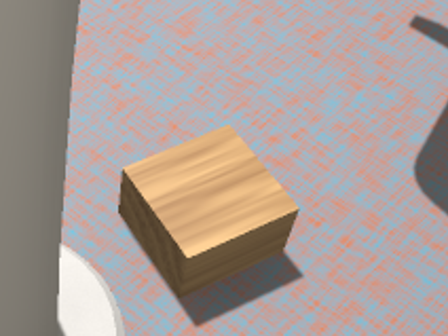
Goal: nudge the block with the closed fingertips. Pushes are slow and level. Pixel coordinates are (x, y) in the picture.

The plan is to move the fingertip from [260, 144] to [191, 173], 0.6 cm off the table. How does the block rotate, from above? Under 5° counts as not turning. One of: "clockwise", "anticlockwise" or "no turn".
anticlockwise
